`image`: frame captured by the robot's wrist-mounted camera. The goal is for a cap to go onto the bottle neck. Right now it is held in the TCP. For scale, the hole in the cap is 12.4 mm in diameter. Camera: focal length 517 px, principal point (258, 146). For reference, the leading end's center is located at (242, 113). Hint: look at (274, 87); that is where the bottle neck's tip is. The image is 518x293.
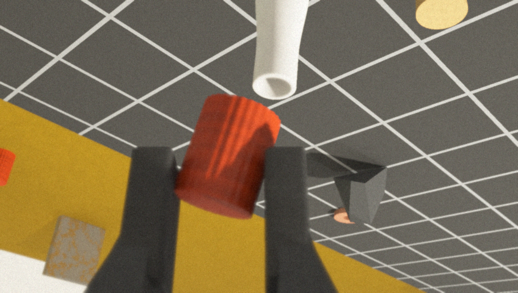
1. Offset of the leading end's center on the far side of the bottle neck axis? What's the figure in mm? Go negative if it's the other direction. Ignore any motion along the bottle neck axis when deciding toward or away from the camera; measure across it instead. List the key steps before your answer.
Leading end at (242, 113), bottle neck at (274, 87)
Gap along the axis ≈ 9.2 mm
Pushed straight on, it lands at (246, 80)
Its miss has a component of 4.2 px to the near side
Scale that way ≈ 2.4 px/mm
Offset = 4.2 / 2.4 = 1.8 mm
Answer: -1.8
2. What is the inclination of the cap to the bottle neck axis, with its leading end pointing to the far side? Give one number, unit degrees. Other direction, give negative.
-9
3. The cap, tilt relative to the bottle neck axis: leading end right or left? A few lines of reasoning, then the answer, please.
Leading end at (242, 113)
20 mm back along its center line: (215, 194)
If it were straight, that would be at (233, 193)
The difference has a component of 18.1 px left
At about 4.66 px/mm, that's 18.1 / 4.66 = 3.9 mm
Its rear end leans asin(3.9 / 20) = 11° that way, so its leading end points right
Answer: Right
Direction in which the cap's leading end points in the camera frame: [0.29, -0.90, 0.31]
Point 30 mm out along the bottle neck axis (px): (263, 203)
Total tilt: 15°
